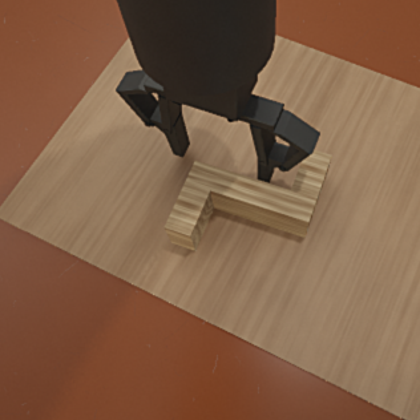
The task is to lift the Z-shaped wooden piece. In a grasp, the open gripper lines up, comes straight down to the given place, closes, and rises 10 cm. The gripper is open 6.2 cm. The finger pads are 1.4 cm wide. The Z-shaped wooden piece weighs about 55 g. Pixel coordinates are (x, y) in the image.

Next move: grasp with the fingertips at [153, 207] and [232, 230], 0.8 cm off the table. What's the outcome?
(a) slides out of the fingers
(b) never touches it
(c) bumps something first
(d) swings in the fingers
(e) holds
e
